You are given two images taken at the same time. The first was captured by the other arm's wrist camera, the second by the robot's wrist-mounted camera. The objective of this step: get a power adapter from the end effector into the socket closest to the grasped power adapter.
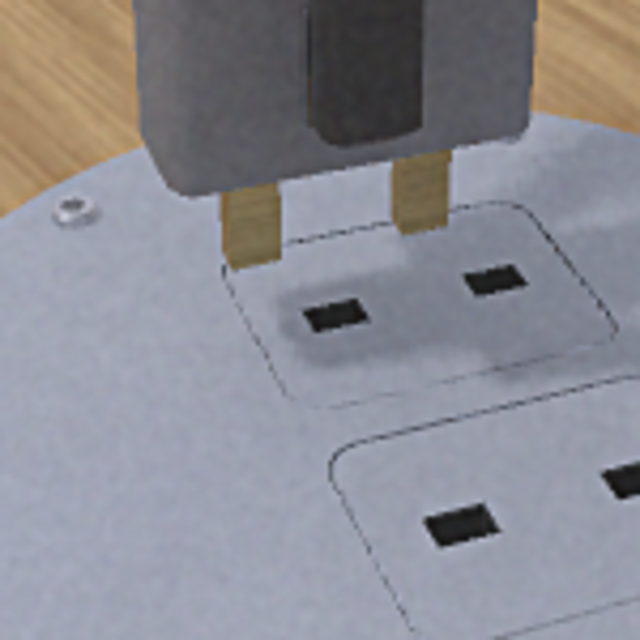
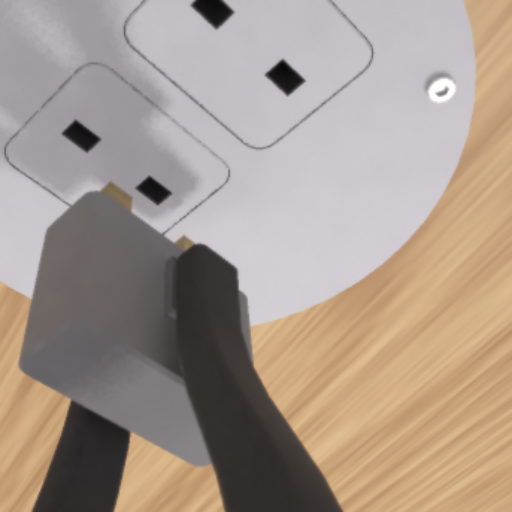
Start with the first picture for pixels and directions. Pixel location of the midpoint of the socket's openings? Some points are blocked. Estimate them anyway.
[416, 297]
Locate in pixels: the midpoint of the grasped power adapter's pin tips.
[336, 242]
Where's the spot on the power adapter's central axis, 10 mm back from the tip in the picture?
[337, 174]
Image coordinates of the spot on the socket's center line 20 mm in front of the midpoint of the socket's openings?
[419, 166]
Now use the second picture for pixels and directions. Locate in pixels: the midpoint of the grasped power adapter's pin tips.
[152, 220]
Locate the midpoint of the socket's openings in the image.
[118, 164]
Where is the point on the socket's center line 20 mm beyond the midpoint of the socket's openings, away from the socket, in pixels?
[112, 218]
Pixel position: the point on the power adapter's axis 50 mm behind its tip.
[145, 393]
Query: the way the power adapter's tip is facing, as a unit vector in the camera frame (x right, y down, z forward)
[-0.02, -0.66, 0.75]
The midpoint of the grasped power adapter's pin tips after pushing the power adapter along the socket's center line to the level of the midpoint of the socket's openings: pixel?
[154, 190]
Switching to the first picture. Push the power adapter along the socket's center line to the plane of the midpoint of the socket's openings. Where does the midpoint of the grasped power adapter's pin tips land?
[336, 316]
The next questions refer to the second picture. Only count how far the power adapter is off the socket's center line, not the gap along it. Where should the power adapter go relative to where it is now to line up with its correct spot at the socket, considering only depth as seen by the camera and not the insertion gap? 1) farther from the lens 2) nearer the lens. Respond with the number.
2
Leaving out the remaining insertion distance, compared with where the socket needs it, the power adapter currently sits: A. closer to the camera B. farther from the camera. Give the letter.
B
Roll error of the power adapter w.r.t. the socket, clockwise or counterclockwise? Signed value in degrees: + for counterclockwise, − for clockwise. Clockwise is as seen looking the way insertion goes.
0
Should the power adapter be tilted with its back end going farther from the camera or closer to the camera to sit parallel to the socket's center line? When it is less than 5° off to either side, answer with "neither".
neither
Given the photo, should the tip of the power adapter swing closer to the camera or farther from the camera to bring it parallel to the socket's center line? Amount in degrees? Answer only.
Closer, 1°
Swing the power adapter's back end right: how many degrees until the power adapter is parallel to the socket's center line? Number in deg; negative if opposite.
0
